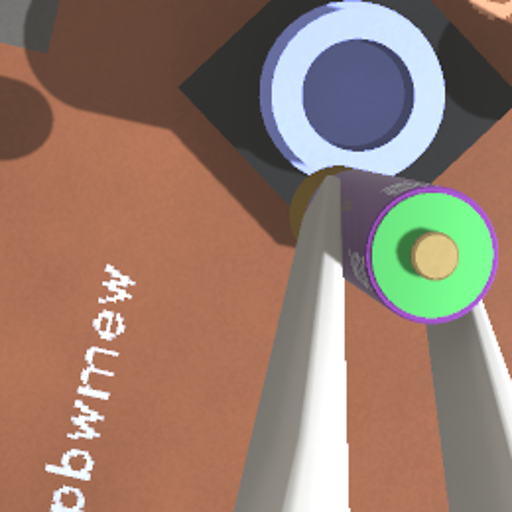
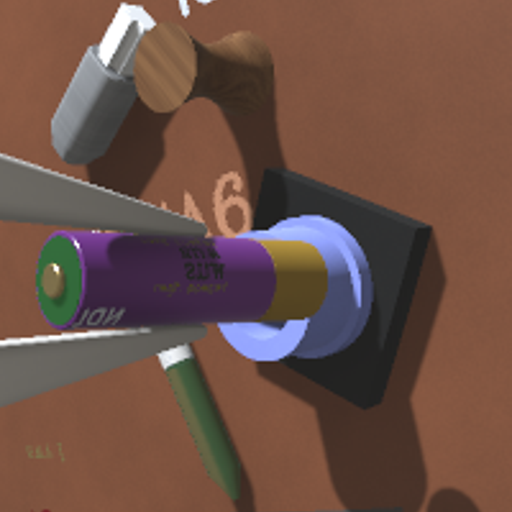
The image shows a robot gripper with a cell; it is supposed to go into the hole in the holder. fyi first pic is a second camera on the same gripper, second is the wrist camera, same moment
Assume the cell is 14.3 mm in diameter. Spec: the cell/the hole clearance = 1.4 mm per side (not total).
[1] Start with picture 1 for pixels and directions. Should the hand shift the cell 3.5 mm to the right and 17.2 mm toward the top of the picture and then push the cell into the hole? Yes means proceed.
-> No. Tilt the cell's rear end 8° to the left and 2° toward the bottom of the picture, pivoting on its leading end. Then make that move, and slide it straight in.
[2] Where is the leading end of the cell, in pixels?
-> (337, 214)
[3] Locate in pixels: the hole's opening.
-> (358, 95)
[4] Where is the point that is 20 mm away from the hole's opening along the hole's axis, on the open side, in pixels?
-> (369, 98)
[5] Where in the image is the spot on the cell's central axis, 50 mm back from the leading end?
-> (432, 255)
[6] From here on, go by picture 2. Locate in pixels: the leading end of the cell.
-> (300, 280)
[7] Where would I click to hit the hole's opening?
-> (257, 296)
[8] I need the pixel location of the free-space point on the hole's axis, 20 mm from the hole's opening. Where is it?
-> (186, 310)
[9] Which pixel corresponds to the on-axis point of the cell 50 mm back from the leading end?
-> (57, 280)
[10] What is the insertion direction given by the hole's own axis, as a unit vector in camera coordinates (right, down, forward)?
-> [0.72, -0.11, 0.69]
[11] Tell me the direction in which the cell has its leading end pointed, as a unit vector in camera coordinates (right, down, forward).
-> [0.78, 0.00, 0.62]
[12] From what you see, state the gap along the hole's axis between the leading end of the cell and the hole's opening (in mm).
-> 7.5 mm
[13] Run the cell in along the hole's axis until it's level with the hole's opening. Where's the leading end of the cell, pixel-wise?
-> (324, 276)
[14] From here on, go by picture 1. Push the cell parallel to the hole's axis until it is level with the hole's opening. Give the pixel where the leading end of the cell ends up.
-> (334, 208)
